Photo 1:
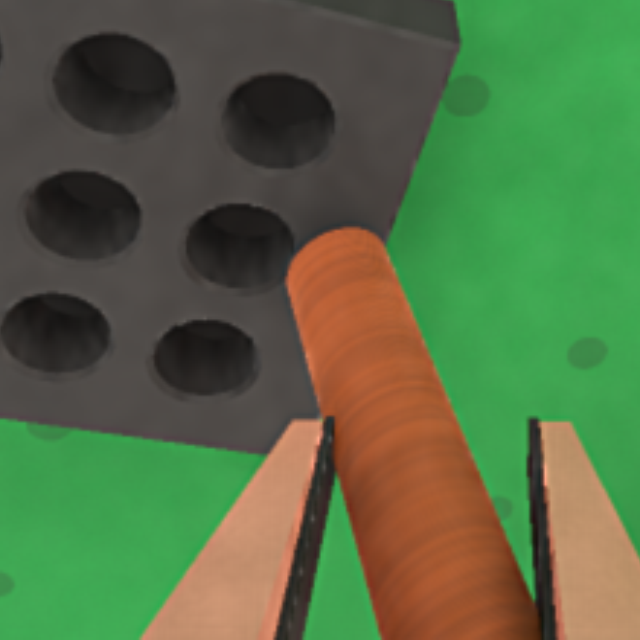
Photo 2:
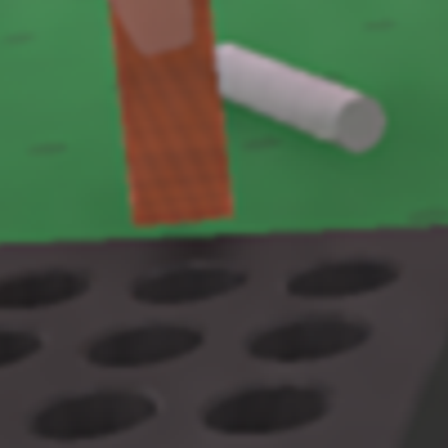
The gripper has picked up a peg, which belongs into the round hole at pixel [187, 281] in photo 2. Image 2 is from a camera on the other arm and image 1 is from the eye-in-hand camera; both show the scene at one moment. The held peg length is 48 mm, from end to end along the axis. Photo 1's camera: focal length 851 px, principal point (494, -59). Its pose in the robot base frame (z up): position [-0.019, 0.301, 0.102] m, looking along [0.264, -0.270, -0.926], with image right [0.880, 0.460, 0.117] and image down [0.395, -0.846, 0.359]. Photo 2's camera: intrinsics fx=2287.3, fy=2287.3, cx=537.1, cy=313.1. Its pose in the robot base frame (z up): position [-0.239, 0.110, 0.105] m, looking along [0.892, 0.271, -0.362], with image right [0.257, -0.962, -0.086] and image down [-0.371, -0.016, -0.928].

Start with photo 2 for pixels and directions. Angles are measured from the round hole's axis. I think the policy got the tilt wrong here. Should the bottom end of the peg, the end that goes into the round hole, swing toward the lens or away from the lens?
away
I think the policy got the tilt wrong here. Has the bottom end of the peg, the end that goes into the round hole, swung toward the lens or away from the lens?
toward
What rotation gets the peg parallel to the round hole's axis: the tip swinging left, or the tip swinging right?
Right
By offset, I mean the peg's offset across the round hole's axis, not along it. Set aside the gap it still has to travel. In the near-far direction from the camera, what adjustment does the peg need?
Move it nearer the camera.
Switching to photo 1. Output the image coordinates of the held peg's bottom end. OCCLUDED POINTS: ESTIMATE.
(337, 269)
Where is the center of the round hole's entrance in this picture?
(239, 250)
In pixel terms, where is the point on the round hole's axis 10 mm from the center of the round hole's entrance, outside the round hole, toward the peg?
(225, 311)
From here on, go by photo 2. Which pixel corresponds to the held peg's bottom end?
(184, 221)
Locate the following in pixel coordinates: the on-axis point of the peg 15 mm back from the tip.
(170, 100)
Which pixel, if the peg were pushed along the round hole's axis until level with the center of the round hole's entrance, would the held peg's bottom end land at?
(188, 248)
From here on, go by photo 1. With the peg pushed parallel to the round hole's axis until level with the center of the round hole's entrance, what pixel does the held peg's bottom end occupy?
(339, 249)
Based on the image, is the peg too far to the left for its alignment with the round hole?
No
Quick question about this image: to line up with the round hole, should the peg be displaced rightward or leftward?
It should be displaced leftward.
